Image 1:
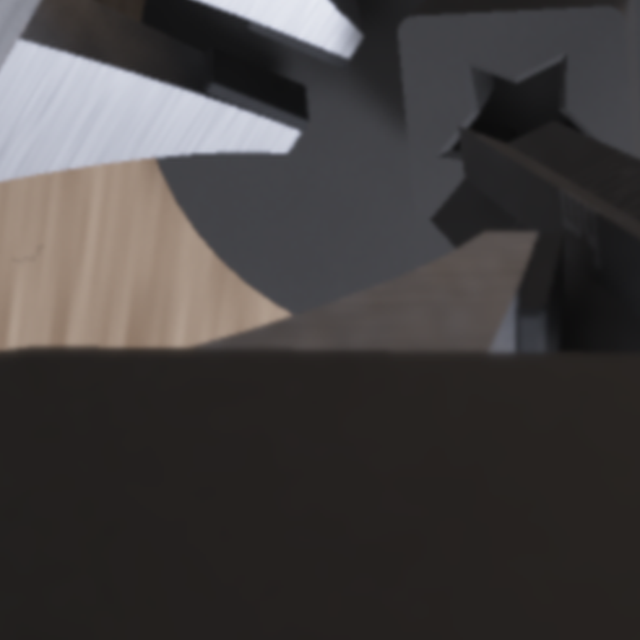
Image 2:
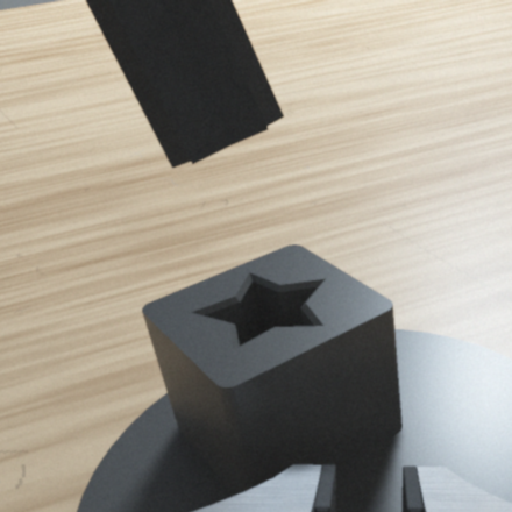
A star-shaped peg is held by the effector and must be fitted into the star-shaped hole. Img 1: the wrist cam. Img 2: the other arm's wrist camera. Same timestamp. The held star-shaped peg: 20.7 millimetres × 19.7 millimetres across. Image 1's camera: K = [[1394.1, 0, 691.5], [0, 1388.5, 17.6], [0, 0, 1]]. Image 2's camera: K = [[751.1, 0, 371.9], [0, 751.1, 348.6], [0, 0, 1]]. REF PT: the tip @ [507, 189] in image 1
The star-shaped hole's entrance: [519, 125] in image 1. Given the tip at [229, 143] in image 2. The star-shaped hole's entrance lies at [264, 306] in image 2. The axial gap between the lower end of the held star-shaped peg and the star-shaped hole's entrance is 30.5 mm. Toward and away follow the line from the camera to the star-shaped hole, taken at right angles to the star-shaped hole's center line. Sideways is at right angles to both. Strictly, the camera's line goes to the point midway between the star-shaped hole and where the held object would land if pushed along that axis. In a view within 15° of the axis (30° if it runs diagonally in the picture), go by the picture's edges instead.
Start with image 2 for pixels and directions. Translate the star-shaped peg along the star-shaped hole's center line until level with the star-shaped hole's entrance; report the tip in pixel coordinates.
[260, 301]
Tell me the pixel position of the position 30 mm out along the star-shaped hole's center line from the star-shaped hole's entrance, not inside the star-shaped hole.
[234, 150]
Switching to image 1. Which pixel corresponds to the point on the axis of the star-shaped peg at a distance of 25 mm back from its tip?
[553, 222]
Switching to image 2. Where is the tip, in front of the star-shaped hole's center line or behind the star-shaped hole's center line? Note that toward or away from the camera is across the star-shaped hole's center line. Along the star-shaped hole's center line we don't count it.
Behind
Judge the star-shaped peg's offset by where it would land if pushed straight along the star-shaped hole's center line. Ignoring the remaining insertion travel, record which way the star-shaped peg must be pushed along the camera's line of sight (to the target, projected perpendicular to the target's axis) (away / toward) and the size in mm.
Toward, 2 mm
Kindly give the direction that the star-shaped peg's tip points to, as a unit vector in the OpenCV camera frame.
[0.39, 0.84, 0.37]
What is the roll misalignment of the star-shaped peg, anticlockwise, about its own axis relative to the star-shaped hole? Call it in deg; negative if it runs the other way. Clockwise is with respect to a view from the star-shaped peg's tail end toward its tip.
-3.8
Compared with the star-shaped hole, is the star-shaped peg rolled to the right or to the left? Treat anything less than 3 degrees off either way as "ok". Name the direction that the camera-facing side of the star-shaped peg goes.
Left
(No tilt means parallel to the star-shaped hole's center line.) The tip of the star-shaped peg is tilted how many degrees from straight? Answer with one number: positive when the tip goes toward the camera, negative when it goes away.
+15.6°
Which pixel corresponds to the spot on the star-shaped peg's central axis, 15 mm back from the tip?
[185, 52]
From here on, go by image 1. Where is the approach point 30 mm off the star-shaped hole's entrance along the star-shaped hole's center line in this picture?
[491, 186]
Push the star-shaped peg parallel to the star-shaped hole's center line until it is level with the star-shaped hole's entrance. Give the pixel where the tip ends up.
[533, 126]
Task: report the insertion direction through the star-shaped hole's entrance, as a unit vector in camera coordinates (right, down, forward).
[0.00, -0.19, 0.98]
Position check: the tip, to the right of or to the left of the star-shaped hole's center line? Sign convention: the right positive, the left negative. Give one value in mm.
2
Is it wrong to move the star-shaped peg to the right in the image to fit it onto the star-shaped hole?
Yes
